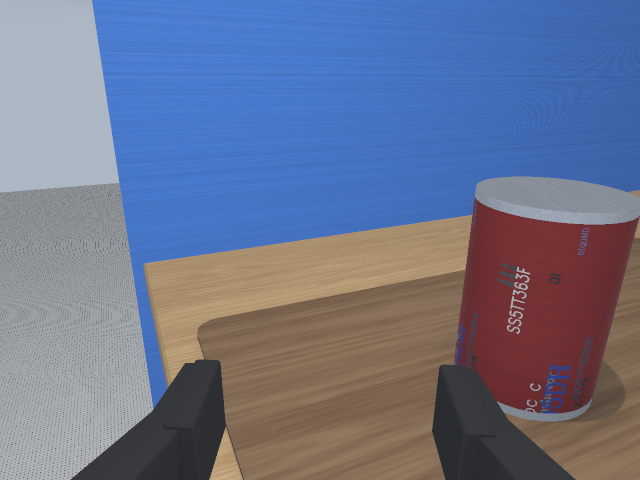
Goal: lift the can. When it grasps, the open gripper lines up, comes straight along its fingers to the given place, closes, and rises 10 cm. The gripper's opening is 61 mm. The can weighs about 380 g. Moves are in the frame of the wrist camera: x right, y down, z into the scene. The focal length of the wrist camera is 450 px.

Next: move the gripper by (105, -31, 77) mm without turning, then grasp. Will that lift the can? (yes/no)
no
